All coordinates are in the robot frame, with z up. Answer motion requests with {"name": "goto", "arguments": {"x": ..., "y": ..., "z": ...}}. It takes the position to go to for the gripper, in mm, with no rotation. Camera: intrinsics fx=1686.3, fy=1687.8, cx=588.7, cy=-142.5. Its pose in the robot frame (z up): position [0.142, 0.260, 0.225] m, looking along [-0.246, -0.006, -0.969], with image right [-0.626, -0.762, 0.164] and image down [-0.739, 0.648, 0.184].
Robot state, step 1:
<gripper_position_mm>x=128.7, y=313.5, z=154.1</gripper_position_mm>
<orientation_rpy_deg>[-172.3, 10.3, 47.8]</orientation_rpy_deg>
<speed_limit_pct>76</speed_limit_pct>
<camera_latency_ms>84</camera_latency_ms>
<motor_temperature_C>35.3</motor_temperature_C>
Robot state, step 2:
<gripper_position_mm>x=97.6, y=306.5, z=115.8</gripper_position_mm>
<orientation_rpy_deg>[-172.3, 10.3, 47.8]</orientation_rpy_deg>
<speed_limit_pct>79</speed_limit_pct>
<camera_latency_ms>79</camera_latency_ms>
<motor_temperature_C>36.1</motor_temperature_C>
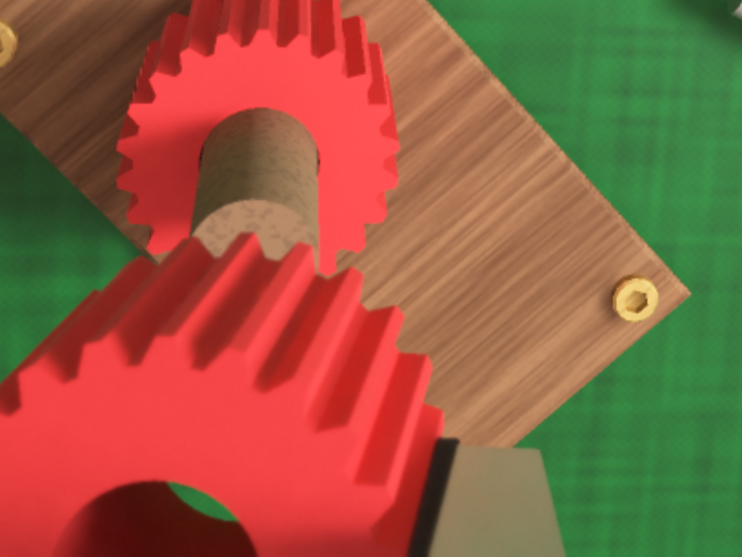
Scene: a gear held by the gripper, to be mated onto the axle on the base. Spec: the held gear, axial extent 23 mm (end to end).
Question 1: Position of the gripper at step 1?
x=128.7, y=313.5, z=154.1

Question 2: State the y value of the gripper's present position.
306.5

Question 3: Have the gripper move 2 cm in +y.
{"name": "goto", "arguments": {"x": 97.6, "y": 326.5, "z": 115.8}}

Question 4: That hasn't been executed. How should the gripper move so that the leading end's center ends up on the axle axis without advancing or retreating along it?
{"name": "goto", "arguments": {"x": 96.2, "y": 307.8, "z": 115.8}}
